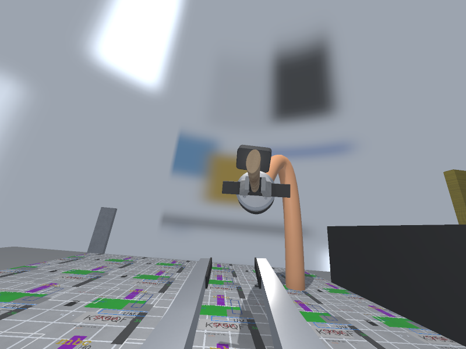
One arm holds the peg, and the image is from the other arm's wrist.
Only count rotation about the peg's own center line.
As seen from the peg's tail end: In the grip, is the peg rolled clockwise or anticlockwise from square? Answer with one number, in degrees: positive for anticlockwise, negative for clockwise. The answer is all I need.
+7
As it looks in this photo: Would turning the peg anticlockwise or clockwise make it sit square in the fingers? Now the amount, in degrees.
Anticlockwise, 7°
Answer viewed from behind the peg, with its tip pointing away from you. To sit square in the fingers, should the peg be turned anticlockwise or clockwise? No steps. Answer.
Clockwise
